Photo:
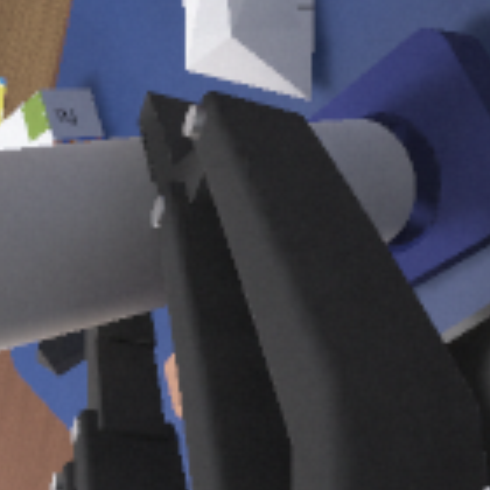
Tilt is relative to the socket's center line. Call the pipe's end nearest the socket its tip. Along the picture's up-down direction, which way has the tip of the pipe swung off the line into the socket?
Upward
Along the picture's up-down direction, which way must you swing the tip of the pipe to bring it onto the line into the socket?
Downward
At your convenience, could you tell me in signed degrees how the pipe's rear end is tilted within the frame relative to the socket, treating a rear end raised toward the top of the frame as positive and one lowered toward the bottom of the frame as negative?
-2°
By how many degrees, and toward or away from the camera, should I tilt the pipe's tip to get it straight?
2 degrees, toward the camera.
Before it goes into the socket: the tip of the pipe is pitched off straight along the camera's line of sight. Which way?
Away from the lens
